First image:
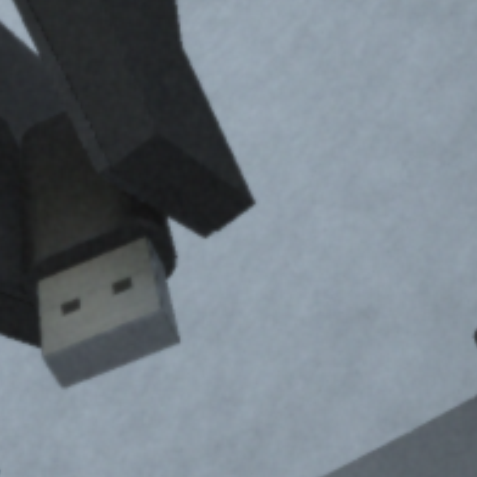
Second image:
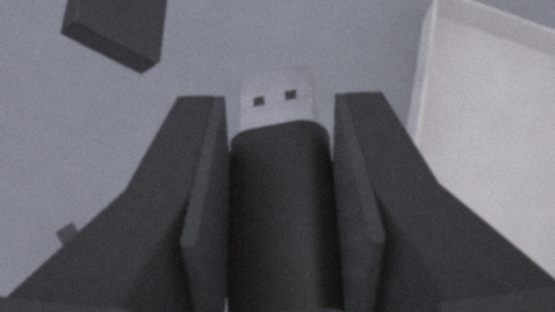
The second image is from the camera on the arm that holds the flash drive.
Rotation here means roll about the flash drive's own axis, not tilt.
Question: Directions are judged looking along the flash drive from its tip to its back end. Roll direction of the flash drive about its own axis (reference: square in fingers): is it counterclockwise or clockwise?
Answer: clockwise
